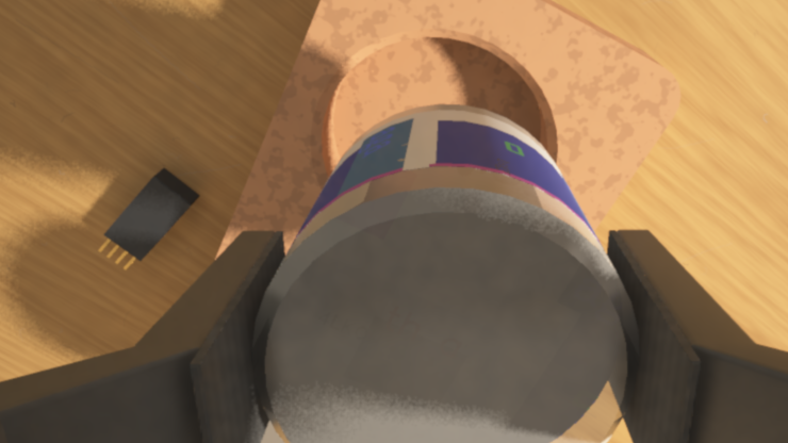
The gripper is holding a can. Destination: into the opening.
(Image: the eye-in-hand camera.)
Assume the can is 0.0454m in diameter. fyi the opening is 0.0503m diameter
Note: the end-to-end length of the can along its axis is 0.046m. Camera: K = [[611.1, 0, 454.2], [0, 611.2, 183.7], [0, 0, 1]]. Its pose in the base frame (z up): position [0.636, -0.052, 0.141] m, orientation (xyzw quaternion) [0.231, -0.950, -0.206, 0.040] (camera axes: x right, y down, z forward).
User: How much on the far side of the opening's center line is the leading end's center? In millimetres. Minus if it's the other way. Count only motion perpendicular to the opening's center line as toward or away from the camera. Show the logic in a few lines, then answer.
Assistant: Leading end at (446, 221), opening at (433, 154)
Gap along the axis ≈ 24.1 mm
Pushed straight in, it lands at (450, 171)
Its miss has a component of 15.2 px farther from the camera
Scale that way ≈ 4.19 px/mm
Offset = 15.2 / 4.19 = 3.6 mm
Final answer: 3.6
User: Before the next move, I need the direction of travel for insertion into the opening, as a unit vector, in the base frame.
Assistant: [0.00, 0.00, -1.00]
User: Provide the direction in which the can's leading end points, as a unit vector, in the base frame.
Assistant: [-0.01, 0.09, -1.00]
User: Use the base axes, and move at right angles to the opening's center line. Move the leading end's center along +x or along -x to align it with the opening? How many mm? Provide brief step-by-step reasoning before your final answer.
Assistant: Move right ≈ -3.9 mm, along [-0.93, -0.36, 0.00]
Move farther from the camera ≈ -3.6 mm, along [-0.36, 0.93, 0.00]
x: -3.9 × -0.93 + -3.6 × -0.36 = 4.9 mm
Final answer: 4.9 mm +x
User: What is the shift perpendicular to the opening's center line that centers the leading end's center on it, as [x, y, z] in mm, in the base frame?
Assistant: [5.0, -2.0, 0.0]
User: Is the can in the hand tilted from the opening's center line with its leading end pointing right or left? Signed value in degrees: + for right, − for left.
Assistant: -1
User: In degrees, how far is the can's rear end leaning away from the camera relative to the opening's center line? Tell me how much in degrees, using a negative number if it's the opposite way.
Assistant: -5
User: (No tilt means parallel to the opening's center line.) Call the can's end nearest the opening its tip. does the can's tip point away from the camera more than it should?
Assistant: yes
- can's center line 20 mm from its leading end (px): (446, 272)
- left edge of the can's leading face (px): (335, 211)
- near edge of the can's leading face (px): (458, 113)
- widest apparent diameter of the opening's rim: 229 px
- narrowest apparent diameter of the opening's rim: 212 px
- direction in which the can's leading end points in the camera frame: [-0.01, -0.33, 0.94]
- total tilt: 5°
